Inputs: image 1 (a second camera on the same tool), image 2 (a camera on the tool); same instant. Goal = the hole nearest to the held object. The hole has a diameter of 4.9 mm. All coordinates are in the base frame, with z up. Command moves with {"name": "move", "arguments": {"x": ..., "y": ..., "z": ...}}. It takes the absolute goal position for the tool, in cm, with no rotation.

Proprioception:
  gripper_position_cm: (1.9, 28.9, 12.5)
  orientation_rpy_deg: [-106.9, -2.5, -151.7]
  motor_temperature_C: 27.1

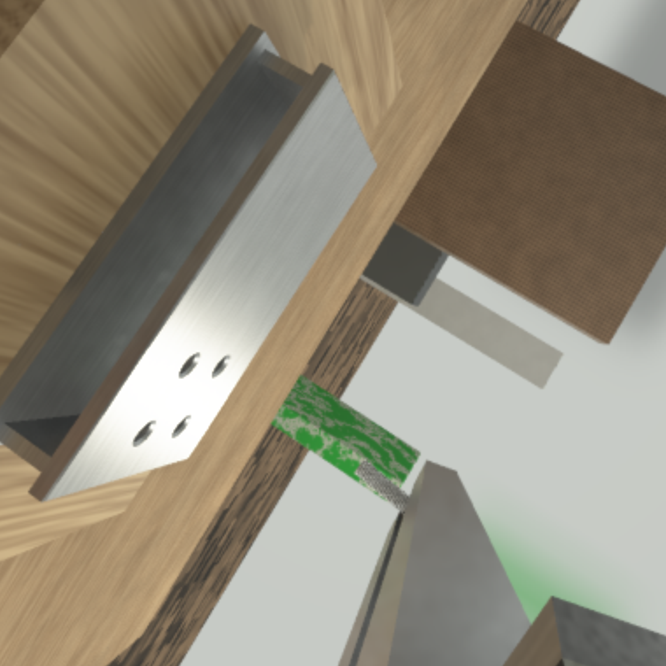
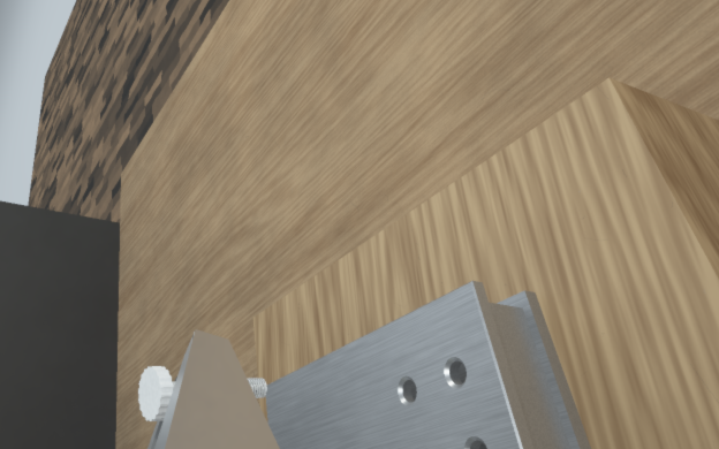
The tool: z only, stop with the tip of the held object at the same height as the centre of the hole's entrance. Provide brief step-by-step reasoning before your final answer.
Now at (1.9, 28.9, 12.5)
Move by (0.0, 0.0, -4.0)
x: 1.9 + 0.0 = 1.9
y: 28.9 + 0.0 = 28.9
z: 12.5 - 4.0 = 8.5
Final answer: {"name": "move", "arguments": {"x": 1.9, "y": 28.9, "z": 8.5}}
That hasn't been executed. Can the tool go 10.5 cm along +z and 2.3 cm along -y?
{"name": "move", "arguments": {"x": 1.9, "y": 26.6, "z": 23.0}}
